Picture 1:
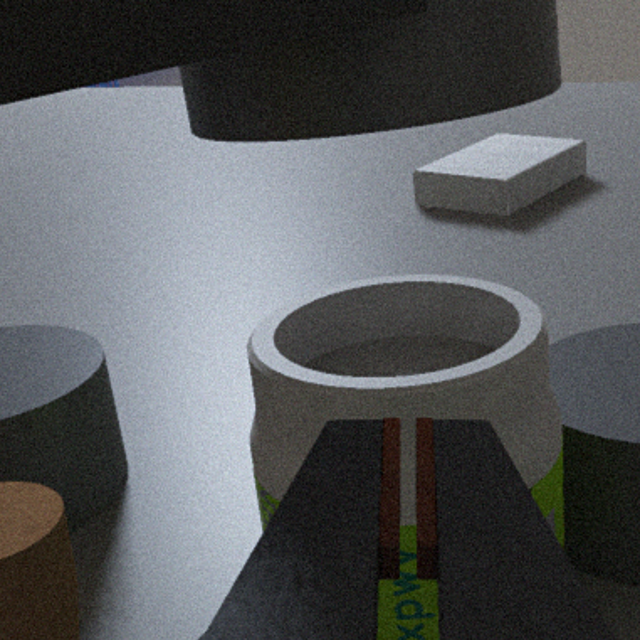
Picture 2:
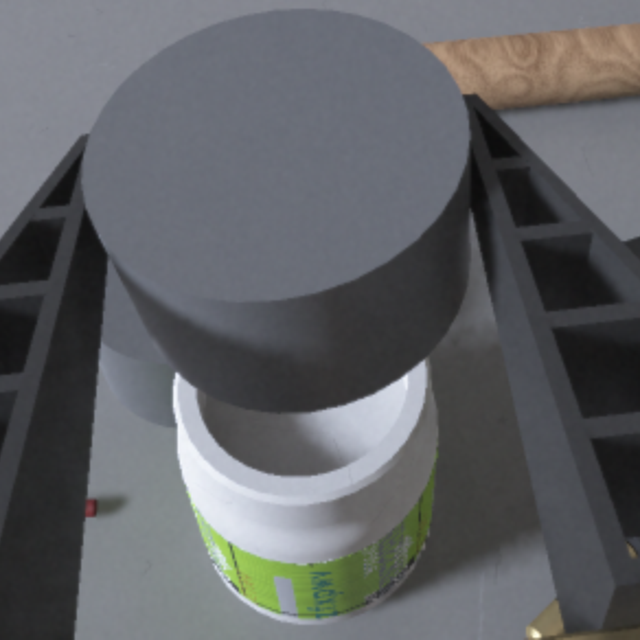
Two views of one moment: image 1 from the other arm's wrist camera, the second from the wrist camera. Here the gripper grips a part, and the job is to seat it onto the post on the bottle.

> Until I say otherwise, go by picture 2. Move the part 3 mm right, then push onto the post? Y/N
No. That move goes the wrong way. Swing the part's back end 4° right and 3° away from the camera, pivoting on its lower end. Shift the part 3 mm left. Then guide it straight on.
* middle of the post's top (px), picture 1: (396, 324)
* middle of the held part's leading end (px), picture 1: (375, 106)
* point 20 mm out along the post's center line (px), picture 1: (386, 207)
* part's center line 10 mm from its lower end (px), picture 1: (367, 36)
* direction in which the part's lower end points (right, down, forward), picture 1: [0.12, 0.92, 0.37]
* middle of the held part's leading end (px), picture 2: (304, 257)
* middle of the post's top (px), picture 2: (302, 374)
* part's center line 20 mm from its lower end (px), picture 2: (286, 181)
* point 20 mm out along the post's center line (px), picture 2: (295, 314)
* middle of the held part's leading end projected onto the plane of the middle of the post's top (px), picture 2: (316, 373)
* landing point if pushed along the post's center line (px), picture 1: (395, 330)

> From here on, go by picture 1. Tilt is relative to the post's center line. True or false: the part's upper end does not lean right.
true
